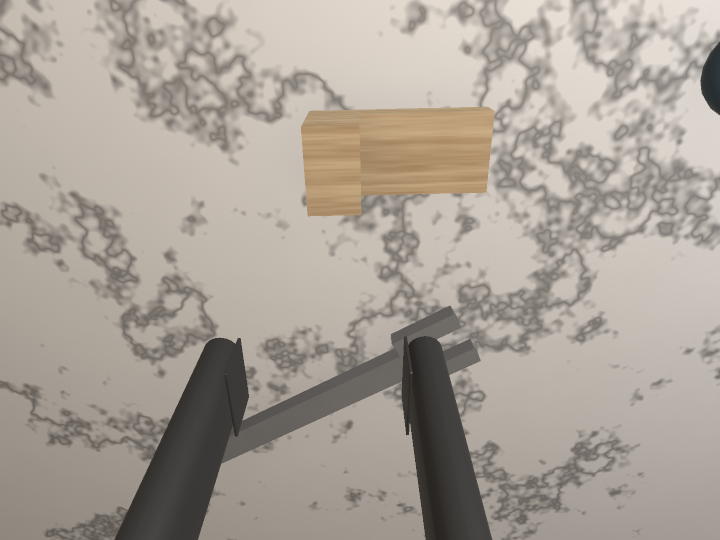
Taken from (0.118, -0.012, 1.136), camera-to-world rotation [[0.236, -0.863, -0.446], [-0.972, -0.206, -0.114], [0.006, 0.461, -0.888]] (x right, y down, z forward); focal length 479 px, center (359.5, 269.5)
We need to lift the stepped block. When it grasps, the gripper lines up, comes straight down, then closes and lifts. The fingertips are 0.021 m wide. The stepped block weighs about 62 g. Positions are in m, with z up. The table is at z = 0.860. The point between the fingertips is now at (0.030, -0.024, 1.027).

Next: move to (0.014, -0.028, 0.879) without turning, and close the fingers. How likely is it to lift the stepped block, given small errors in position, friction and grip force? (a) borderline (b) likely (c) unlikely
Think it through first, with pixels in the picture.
Open fingertips: (301, 227) and (379, 226)
Their height above the table: 0.019 m
Way in: clear.
Between the pads: nothing. They close 0.006 m to the side of it.
Answer: c
